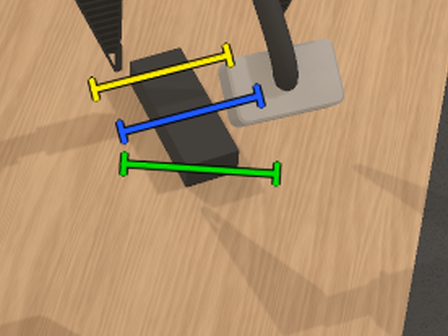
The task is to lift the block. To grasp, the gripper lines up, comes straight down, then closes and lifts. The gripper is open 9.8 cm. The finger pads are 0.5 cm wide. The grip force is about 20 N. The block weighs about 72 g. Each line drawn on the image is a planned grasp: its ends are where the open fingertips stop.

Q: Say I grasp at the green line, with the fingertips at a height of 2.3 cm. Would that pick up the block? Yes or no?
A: No
